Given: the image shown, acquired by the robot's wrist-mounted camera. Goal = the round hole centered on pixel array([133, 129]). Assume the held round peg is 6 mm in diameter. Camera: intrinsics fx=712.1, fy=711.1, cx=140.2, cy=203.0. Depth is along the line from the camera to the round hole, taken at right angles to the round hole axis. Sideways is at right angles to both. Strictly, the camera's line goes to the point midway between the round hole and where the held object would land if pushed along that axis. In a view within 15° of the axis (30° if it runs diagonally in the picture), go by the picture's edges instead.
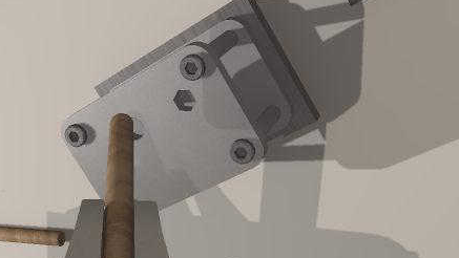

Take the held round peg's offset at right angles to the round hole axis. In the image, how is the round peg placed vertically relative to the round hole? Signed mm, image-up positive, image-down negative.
+3.0 mm

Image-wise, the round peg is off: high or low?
High

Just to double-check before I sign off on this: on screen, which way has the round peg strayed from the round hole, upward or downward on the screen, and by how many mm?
Upward, 3.0 mm

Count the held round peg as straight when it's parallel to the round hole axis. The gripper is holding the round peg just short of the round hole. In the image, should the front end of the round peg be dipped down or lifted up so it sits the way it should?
down

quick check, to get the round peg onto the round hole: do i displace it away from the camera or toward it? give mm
away from the camera, 8.8 mm

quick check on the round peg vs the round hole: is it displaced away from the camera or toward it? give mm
toward the camera, 8.8 mm

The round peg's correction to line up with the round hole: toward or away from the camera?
Away

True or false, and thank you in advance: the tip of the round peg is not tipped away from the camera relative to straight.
False

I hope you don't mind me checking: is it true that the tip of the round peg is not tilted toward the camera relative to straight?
Yes

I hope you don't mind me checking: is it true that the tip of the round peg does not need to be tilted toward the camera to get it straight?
No
